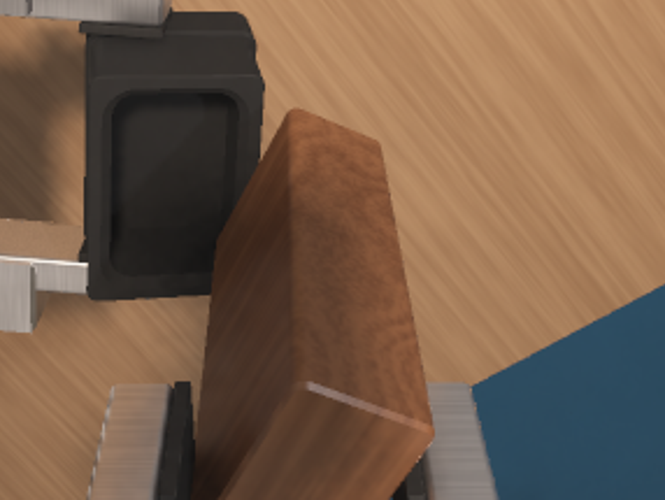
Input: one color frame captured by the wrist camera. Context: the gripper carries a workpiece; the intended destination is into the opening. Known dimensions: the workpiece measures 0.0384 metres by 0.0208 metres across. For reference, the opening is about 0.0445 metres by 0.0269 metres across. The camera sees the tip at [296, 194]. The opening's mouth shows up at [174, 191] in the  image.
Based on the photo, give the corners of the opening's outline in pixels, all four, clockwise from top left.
[112, 98], [241, 96], [230, 277], [109, 283]
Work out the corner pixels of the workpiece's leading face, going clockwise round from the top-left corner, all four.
[292, 106], [380, 143], [300, 275], [217, 243]
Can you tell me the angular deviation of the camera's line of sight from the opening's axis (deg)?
32°
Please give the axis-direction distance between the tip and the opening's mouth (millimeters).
10.8 mm
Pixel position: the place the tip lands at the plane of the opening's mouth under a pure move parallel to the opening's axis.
[287, 167]
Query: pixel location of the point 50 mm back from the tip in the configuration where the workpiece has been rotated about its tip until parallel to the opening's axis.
[360, 376]
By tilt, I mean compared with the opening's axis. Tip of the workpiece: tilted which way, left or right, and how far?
11° to the right
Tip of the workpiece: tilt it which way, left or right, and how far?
11° to the left
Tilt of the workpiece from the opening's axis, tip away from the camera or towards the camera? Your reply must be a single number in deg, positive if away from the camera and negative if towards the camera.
-3
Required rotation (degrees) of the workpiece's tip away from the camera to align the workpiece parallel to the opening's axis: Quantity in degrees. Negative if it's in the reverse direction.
3
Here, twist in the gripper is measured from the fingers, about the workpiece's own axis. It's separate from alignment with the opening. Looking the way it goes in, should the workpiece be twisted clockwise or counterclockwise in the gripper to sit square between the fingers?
It should be twisted counterclockwise in the gripper.
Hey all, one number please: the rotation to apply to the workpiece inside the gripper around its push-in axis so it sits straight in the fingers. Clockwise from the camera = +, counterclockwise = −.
-26°
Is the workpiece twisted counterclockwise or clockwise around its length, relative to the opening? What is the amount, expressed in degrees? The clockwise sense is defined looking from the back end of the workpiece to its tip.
clockwise, 21°
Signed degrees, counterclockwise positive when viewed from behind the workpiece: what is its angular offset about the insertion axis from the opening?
-21
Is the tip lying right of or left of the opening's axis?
right
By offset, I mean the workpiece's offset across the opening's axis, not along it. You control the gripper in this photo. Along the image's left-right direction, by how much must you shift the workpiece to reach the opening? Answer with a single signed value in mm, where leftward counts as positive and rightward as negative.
+24.9 mm
